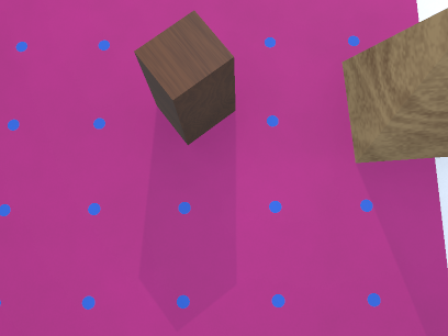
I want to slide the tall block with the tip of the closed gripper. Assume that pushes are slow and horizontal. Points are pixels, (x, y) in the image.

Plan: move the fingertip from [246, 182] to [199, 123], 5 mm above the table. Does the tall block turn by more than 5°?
Yes.
